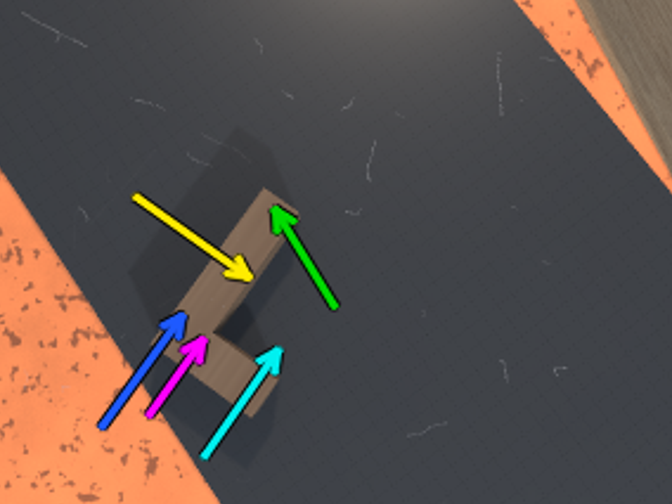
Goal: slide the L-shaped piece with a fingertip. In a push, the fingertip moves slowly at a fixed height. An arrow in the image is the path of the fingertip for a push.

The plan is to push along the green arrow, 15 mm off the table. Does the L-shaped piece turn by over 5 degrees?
Yes
